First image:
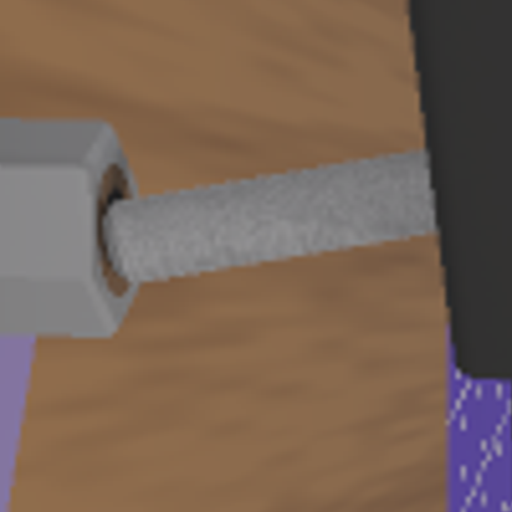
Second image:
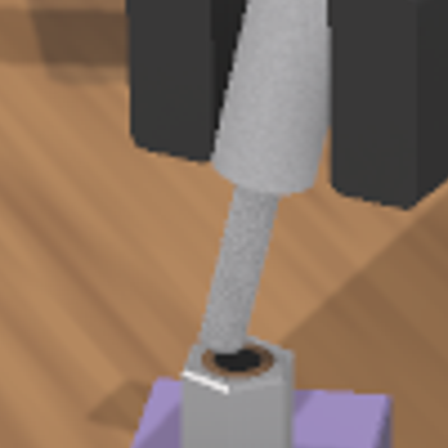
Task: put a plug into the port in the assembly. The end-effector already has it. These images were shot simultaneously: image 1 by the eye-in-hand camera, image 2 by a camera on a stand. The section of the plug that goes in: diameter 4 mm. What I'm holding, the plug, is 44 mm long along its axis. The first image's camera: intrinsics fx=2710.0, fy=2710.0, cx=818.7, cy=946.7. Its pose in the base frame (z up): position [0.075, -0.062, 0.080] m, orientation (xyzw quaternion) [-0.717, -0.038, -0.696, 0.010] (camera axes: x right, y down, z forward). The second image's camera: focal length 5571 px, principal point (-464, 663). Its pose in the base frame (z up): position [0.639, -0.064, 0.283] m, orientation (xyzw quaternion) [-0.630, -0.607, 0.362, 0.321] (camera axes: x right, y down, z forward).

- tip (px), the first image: (112, 244)
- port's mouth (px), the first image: (116, 230)
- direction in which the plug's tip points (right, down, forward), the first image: [-0.99, 0.17, 0.00]
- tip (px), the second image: (220, 346)
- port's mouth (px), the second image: (237, 360)
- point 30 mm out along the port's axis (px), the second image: (238, 54)
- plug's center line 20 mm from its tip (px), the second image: (268, 148)
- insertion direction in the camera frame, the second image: [0.07, 0.84, 0.53]
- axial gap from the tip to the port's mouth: 0.4 mm
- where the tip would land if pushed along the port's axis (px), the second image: (220, 350)
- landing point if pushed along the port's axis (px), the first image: (103, 244)
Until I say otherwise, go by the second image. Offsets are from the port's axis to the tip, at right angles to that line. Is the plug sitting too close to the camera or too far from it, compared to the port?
Too far
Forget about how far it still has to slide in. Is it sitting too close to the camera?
No
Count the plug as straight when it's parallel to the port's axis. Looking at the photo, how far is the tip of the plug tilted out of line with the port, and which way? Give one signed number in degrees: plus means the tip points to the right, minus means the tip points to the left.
-12.0°
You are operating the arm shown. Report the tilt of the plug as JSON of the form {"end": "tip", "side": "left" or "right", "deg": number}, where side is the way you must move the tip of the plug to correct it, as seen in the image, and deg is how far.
{"end": "tip", "side": "right", "deg": 12.0}
